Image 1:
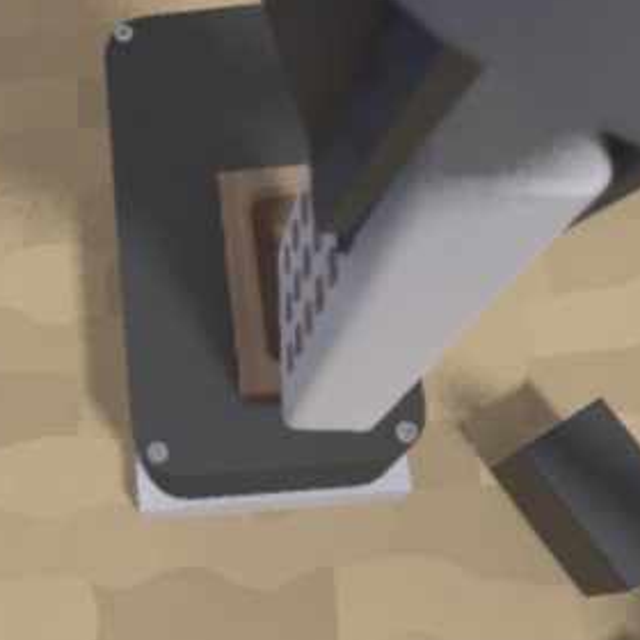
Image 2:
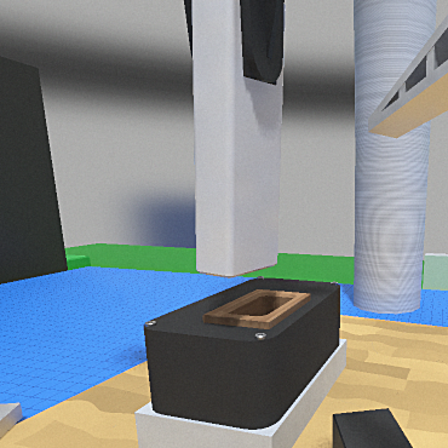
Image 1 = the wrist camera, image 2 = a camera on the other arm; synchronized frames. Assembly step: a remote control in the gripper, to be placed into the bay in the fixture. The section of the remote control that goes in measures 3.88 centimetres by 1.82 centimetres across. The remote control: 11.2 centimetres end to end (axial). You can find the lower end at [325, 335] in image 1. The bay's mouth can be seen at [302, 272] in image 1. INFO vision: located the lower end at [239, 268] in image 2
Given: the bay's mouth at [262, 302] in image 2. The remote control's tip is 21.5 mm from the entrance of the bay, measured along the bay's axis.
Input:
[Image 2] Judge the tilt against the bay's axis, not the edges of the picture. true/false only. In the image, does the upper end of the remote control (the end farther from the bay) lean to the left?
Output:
false

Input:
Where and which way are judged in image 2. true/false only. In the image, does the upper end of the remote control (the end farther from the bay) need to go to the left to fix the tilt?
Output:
true

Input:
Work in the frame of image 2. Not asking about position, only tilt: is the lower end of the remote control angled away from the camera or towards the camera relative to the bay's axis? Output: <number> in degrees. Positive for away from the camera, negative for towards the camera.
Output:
+1

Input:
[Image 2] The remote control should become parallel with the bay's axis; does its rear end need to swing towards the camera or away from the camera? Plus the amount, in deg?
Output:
1° away

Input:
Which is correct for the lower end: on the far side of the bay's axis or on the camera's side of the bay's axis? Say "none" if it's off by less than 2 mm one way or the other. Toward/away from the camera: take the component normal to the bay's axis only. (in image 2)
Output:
camera's side

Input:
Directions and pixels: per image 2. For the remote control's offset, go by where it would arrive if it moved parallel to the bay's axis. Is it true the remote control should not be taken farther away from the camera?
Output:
No

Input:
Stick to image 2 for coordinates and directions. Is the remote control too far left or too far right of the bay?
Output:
left

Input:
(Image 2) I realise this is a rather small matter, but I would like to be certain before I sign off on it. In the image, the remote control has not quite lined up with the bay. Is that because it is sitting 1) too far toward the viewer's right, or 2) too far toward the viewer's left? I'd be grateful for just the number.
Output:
2

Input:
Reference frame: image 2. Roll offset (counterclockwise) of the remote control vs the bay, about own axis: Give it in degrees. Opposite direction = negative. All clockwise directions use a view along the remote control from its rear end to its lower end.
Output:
-6
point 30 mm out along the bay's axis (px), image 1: [314, 222]
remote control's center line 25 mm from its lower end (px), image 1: [347, 295]
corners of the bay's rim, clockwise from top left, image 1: [248, 195], [334, 187], [359, 354], [268, 362]
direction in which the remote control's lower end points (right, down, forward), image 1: [0.03, 0.34, 0.94]
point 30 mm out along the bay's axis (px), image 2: [260, 244]
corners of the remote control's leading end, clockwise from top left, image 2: [197, 273], [248, 261], [276, 265], [229, 278]
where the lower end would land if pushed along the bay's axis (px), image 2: [242, 314]
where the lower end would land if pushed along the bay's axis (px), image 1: [315, 362]
